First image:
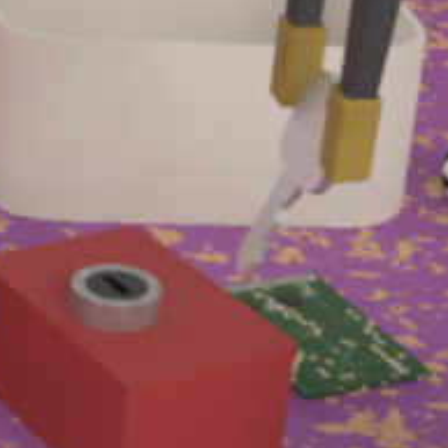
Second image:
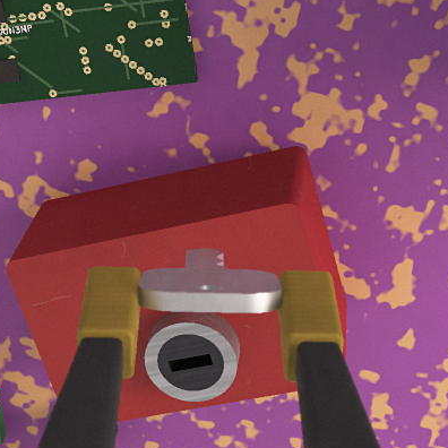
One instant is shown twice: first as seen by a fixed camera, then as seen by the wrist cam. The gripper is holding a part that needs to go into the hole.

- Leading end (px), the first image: [242, 274]
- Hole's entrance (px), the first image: [116, 285]
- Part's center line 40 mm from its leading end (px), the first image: [320, 131]
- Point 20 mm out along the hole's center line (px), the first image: [123, 206]
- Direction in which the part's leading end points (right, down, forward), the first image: [-0.42, 0.85, 0.32]
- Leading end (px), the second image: [207, 253]
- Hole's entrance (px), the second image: [190, 362]
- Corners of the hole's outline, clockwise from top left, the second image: [168, 361], [209, 353], [213, 364], [171, 372]
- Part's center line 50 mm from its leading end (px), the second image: [210, 300]
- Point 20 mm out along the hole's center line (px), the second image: [177, 415]
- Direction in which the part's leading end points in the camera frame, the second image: [-0.01, -0.15, 0.99]
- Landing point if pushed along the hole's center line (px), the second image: [209, 246]
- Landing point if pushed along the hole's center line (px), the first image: [240, 285]

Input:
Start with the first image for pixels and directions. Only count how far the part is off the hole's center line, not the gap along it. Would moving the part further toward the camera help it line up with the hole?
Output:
Yes

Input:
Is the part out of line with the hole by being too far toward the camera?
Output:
No

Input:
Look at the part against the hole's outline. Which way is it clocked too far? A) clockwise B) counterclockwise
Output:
A

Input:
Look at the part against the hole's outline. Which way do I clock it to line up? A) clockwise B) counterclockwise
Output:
B

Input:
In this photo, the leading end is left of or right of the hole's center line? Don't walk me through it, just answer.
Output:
Right

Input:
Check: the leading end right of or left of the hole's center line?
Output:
Right

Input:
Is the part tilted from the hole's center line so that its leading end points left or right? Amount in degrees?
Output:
Left, 20°

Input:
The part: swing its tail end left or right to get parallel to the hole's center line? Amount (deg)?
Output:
Left, 20°

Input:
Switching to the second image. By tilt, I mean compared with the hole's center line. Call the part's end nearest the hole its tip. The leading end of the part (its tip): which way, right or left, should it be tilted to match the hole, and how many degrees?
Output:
Right, 3°

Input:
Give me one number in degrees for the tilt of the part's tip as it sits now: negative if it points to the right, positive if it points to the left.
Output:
+3°
